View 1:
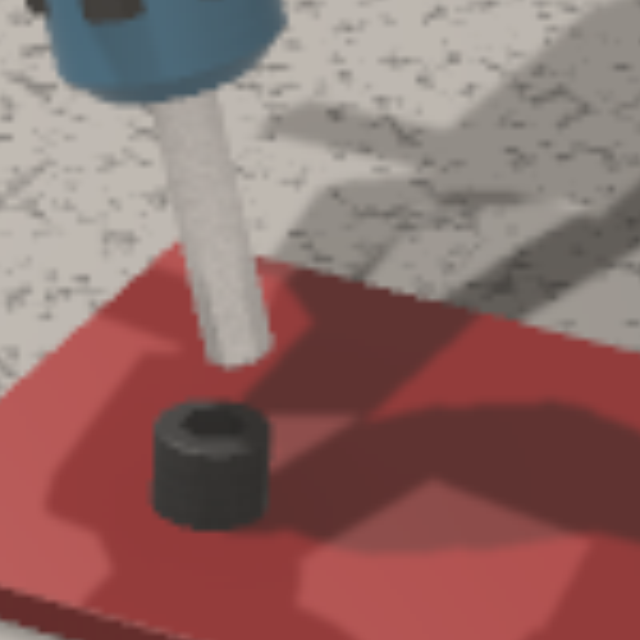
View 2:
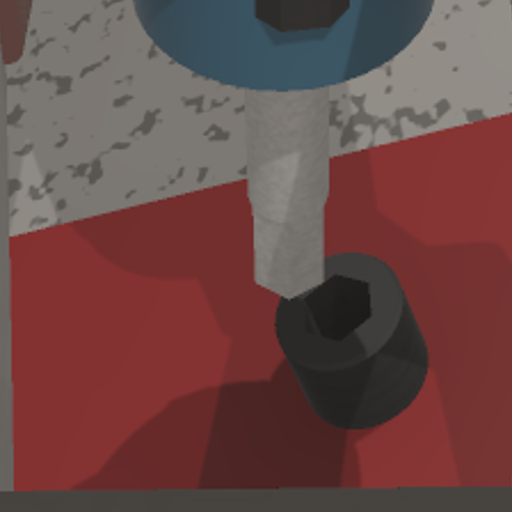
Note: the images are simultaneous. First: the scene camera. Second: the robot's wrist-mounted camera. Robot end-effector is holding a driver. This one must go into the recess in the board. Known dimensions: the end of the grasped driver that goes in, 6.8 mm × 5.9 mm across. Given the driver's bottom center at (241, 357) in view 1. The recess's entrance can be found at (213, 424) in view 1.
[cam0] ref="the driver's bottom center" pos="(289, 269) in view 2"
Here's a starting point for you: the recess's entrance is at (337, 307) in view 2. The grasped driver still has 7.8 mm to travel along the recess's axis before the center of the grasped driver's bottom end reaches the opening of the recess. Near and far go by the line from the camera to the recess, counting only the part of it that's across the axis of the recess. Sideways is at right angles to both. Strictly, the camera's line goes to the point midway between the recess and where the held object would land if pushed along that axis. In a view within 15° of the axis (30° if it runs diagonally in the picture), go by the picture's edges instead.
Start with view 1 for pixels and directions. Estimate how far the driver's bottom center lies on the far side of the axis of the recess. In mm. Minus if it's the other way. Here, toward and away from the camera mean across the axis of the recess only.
+0.3
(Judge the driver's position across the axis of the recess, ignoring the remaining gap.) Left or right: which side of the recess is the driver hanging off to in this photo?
right
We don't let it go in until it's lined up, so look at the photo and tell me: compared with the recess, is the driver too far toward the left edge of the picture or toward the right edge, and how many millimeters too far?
Toward the right edge, 2.4 mm
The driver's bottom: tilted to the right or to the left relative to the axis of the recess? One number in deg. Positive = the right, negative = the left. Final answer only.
+15
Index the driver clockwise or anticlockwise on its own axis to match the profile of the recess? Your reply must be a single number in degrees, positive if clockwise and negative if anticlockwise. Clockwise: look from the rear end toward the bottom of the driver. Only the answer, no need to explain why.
-2
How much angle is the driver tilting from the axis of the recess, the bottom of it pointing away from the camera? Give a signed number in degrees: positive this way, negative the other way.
-7
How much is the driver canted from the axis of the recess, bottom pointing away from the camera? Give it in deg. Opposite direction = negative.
-7
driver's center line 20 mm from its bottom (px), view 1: (200, 173)
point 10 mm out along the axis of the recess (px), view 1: (218, 337)
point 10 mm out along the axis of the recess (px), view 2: (304, 235)
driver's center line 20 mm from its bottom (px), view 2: (286, 104)
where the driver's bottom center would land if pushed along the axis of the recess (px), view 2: (315, 324)
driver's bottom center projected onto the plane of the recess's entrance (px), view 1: (237, 424)
